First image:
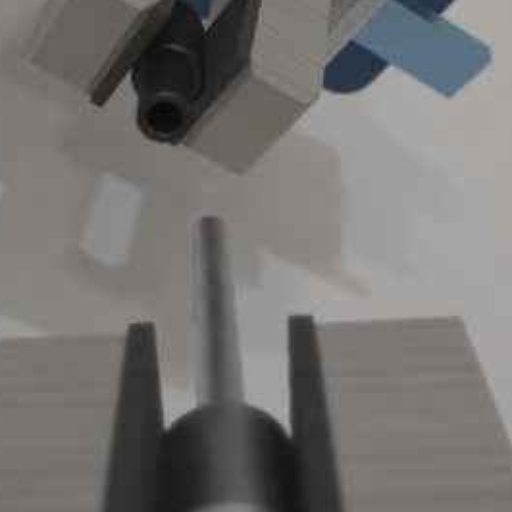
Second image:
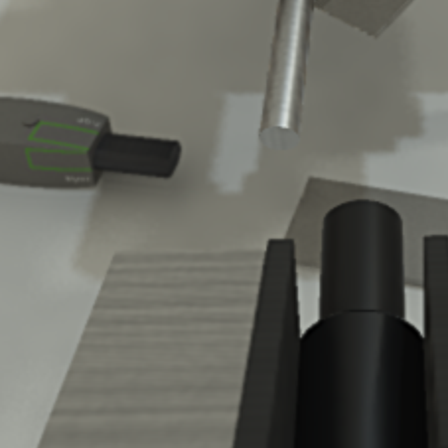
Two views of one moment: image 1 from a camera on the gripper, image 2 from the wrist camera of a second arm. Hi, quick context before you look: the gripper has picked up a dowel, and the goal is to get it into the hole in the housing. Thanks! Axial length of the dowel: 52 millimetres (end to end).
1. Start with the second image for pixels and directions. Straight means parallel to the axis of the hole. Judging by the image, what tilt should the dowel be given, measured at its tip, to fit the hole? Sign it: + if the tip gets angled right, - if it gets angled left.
2°
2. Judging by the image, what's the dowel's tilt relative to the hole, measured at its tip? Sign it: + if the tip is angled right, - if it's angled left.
-2°
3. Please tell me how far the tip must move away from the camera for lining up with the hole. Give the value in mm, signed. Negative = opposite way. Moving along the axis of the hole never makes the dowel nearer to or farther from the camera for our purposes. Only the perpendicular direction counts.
-4.8
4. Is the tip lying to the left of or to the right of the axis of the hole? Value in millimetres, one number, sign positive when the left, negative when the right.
9.2
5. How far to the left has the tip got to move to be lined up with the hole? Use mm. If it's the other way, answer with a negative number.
-9.2
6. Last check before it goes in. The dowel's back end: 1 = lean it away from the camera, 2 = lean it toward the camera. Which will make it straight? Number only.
1
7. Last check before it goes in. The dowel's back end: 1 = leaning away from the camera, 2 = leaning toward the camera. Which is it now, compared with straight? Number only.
2
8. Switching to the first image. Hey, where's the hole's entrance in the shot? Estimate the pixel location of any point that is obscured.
[164, 119]
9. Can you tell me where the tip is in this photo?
[210, 232]
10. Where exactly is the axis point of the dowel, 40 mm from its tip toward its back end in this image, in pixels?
[224, 457]
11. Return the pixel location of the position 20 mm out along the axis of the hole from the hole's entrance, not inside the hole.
[158, 198]
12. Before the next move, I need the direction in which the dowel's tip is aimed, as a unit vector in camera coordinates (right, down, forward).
[-0.06, -0.35, 0.93]
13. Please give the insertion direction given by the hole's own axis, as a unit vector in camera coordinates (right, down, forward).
[-0.04, -0.46, 0.89]
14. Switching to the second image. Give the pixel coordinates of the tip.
[279, 138]
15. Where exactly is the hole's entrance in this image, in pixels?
[362, 221]
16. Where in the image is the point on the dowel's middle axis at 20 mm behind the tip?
[295, 9]
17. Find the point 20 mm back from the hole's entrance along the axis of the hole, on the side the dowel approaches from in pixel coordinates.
[363, 79]
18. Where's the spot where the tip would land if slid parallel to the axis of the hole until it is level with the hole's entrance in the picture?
[269, 247]
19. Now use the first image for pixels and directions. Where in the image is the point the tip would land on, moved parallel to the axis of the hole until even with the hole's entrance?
[209, 172]
